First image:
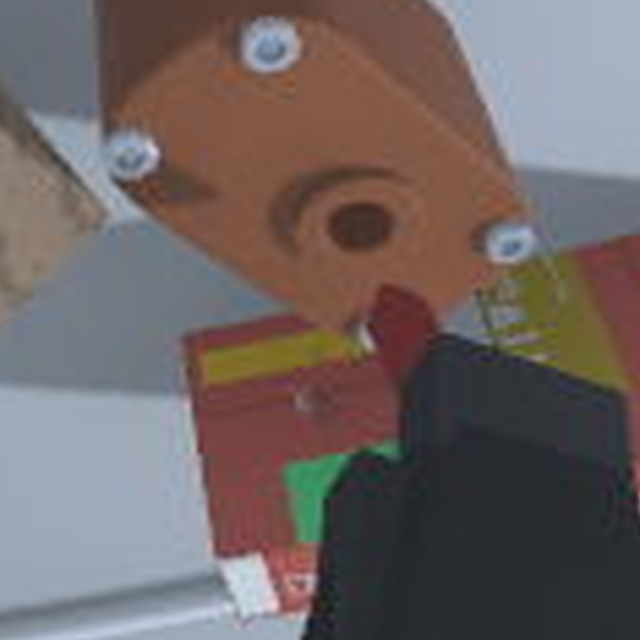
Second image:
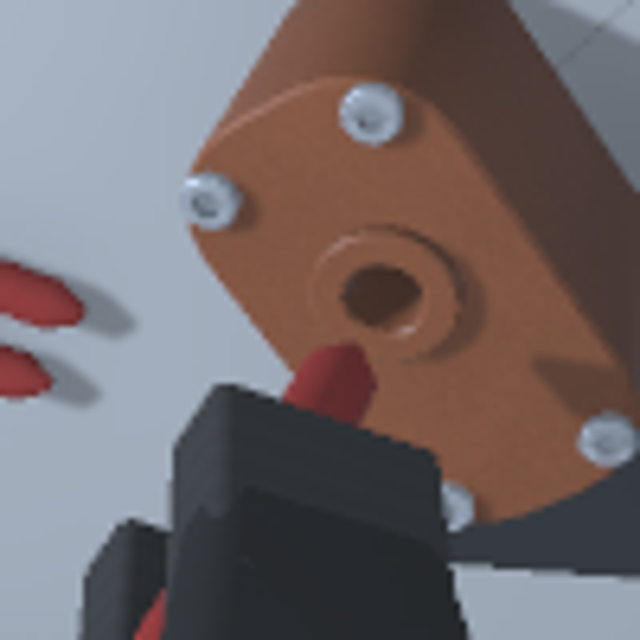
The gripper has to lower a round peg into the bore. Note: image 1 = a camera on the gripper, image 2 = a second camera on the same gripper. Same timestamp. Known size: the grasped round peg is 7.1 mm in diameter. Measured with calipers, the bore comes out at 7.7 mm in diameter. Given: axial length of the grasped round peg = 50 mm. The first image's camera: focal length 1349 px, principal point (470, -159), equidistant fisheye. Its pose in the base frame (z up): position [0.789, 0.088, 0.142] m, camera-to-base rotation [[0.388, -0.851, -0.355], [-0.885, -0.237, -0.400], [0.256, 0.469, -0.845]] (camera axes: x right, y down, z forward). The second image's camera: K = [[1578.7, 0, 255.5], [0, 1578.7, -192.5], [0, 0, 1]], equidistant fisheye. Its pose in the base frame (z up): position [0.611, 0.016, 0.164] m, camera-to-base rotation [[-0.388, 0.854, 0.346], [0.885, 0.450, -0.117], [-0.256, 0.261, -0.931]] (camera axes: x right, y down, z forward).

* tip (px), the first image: (386, 291)
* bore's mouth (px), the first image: (358, 229)
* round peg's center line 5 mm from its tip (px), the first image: (402, 324)
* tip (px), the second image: (352, 352)
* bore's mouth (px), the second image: (384, 301)
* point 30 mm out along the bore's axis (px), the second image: (313, 496)
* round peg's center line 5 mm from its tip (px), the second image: (335, 384)
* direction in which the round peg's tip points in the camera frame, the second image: [0.35, -0.28, 0.89]
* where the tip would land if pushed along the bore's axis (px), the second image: (373, 296)
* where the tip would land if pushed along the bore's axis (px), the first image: (368, 229)
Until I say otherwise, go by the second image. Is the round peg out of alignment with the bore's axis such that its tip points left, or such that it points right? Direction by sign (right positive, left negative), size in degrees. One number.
5
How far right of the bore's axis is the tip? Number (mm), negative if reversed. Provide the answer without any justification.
-1
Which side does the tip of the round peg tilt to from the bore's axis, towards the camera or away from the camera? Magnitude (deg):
3 degrees towards
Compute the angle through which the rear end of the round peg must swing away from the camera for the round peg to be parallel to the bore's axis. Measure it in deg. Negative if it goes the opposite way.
-3
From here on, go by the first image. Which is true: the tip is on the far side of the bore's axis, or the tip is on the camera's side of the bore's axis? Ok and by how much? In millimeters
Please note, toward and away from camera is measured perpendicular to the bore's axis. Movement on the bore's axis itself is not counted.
0 mm
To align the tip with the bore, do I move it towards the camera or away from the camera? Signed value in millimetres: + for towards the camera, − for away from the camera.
0
